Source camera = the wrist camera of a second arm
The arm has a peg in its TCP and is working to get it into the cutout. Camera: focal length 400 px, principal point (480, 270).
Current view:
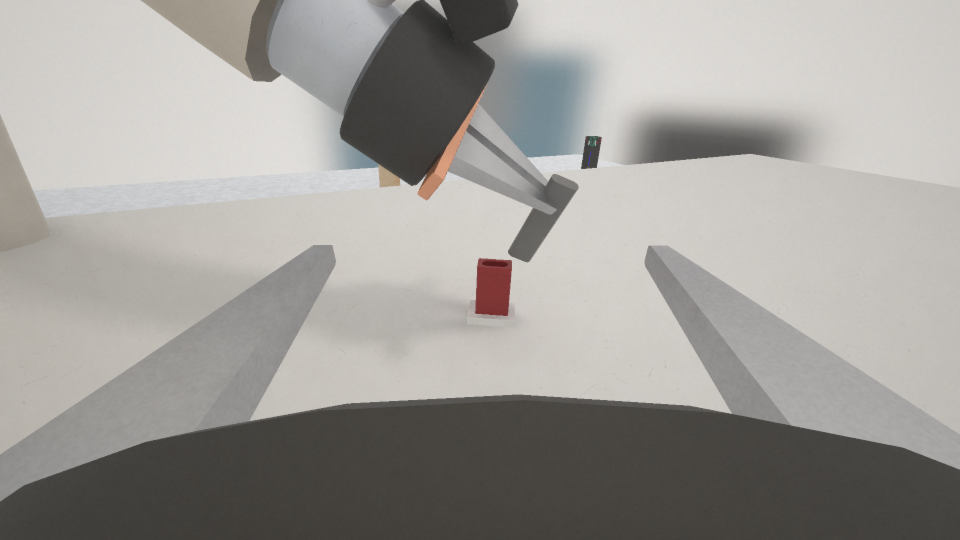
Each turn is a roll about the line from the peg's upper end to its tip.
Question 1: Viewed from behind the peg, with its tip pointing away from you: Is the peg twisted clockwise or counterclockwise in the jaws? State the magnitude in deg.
Clockwise, 1°
